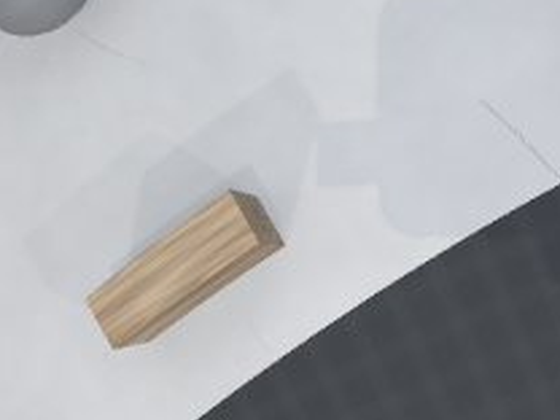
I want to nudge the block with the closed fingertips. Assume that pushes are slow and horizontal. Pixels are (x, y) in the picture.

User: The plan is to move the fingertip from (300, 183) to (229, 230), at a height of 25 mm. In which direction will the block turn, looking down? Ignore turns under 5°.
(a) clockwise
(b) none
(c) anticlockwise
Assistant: b
